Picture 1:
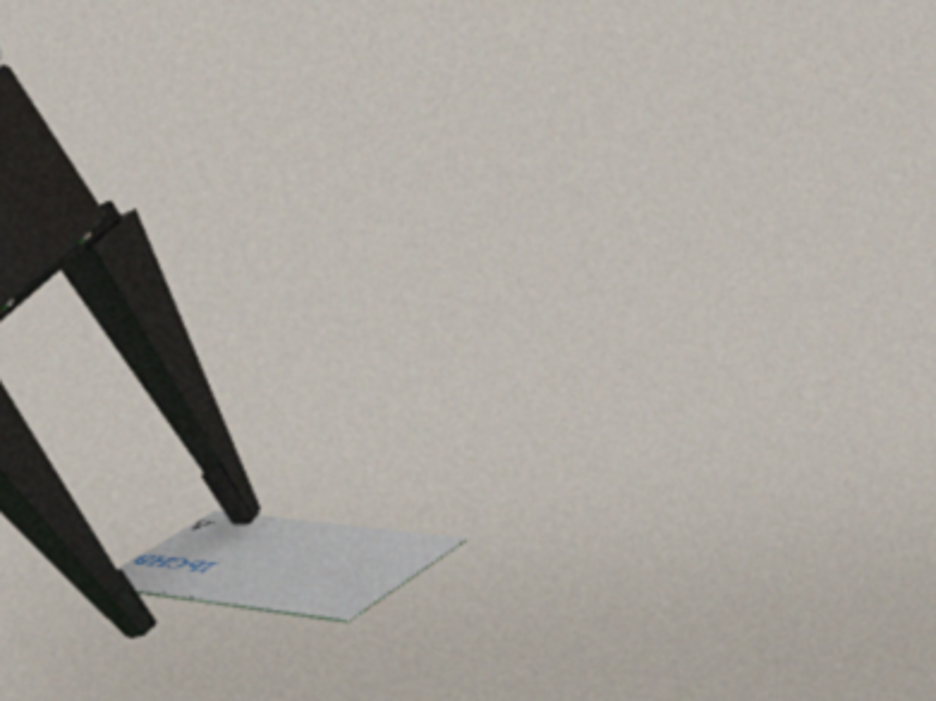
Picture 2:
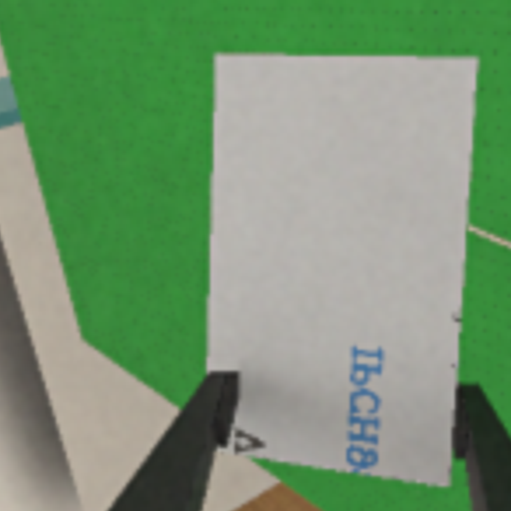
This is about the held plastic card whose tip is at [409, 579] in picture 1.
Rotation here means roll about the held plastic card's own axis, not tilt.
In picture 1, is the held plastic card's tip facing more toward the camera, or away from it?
toward
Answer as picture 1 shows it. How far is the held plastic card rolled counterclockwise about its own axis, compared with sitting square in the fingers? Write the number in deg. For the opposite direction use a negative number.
-14
